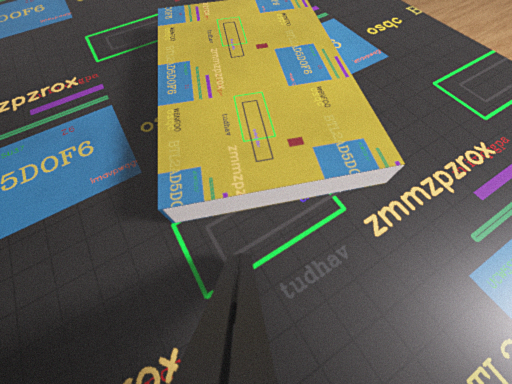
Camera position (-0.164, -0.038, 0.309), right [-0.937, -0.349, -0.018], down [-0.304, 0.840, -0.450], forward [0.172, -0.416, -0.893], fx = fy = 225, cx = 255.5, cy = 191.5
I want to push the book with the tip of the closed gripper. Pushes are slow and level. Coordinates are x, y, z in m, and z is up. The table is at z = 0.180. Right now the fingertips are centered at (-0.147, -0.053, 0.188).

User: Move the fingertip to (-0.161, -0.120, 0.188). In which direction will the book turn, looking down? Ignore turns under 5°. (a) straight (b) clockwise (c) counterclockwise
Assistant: c
